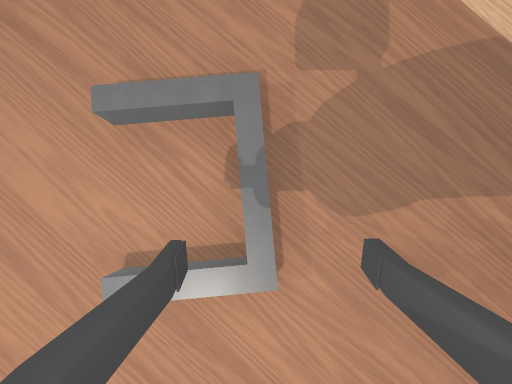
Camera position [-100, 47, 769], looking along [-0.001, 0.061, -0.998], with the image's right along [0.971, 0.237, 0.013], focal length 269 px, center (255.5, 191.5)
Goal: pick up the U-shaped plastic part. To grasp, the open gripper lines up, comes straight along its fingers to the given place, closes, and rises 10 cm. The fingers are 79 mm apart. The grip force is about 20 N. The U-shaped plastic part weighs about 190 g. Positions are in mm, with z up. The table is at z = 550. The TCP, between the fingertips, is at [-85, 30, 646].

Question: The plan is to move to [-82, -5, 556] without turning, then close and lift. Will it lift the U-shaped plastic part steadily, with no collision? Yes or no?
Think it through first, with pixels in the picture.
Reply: Open fingertips: [208, 279] and [309, 278]
Their height above the table: 6 mm
Way in: a finger hits the U-shaped plastic part at [190, 298].
Answer: No

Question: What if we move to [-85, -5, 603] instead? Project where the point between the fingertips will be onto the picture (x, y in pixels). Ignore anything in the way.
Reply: [255, 297]

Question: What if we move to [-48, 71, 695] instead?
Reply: [452, 169]

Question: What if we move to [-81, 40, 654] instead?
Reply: [291, 235]
